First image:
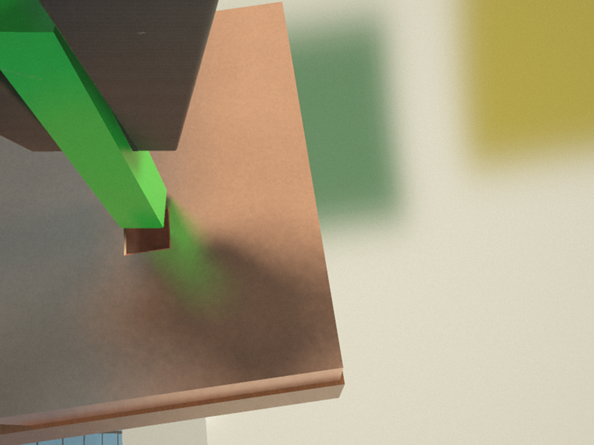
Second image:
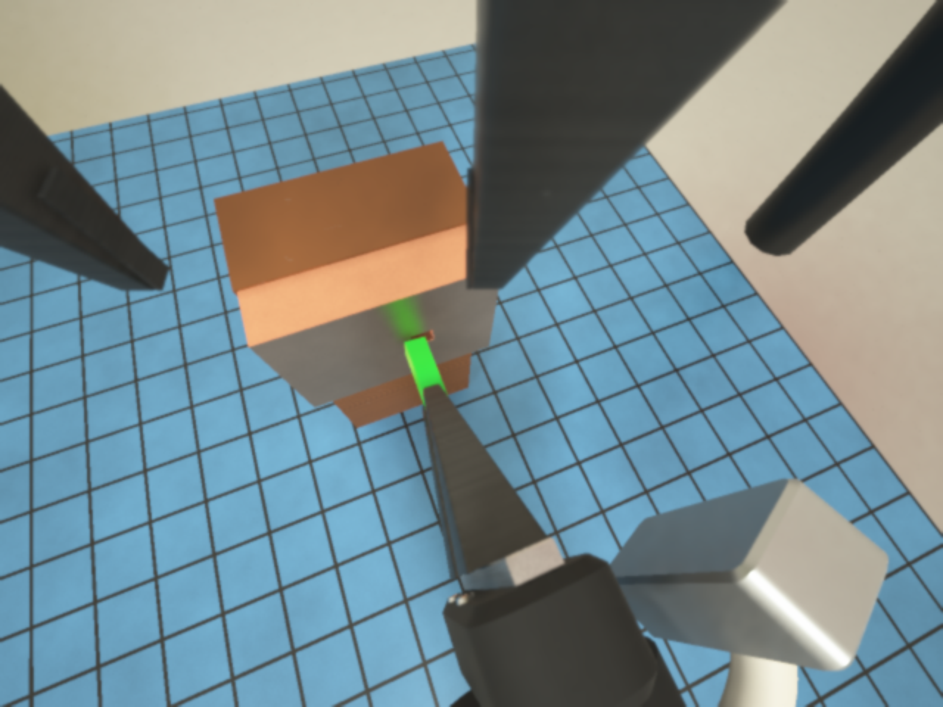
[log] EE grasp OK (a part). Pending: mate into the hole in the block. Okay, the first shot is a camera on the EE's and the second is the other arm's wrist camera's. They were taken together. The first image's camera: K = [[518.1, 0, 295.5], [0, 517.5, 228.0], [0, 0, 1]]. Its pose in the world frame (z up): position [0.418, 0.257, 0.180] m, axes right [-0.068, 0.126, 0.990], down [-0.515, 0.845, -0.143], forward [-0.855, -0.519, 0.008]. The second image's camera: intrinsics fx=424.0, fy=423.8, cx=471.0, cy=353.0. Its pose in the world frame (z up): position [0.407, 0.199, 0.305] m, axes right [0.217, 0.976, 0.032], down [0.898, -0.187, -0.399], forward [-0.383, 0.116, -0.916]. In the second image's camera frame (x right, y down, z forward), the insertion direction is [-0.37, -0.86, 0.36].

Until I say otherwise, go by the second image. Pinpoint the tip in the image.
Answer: (414, 344)

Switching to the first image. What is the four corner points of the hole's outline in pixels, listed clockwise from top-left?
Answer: (125, 214), (167, 207), (169, 247), (125, 253)

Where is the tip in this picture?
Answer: (144, 208)

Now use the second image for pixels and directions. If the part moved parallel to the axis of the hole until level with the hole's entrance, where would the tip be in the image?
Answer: (413, 341)

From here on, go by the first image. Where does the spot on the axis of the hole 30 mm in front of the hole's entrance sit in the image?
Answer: (80, 152)

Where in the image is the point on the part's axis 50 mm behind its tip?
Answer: (26, 11)

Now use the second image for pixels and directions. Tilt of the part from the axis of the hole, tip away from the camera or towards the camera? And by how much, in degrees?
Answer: Away, 4°

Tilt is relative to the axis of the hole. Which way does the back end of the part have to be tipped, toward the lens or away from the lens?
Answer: Away from the lens

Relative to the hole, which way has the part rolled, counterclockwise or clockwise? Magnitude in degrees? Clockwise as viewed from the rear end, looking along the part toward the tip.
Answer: Clockwise, 7°

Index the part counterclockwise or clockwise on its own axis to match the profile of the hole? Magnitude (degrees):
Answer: Counterclockwise, 7°

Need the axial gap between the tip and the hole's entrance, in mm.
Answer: 1.6 mm

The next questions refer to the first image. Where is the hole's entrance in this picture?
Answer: (146, 230)

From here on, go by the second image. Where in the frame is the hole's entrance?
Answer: (422, 338)

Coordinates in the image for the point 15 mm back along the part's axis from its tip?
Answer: (426, 377)

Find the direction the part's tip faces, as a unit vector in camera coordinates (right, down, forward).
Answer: [-0.37, -0.83, 0.42]

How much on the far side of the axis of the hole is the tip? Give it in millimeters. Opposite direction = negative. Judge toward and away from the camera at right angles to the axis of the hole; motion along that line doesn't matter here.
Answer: -0.4

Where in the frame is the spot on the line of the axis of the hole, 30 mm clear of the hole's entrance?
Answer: (449, 406)

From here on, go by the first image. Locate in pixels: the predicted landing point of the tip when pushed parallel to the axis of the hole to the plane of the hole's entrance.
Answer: (146, 212)

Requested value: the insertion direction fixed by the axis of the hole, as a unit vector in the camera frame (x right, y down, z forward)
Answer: [0.05, 0.37, 0.93]

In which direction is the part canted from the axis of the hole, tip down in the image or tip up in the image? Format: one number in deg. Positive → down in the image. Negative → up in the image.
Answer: 1
